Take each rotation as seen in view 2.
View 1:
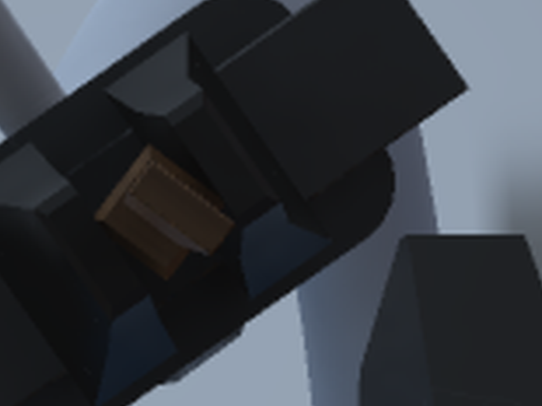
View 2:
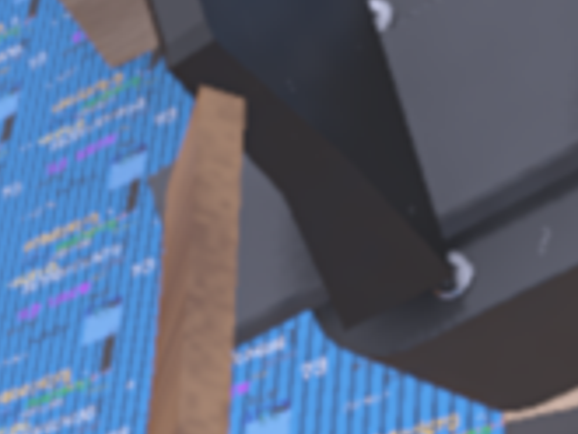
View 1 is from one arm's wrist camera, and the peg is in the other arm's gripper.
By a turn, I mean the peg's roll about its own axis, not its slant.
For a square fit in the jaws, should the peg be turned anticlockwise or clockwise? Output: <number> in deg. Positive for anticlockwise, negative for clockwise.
18
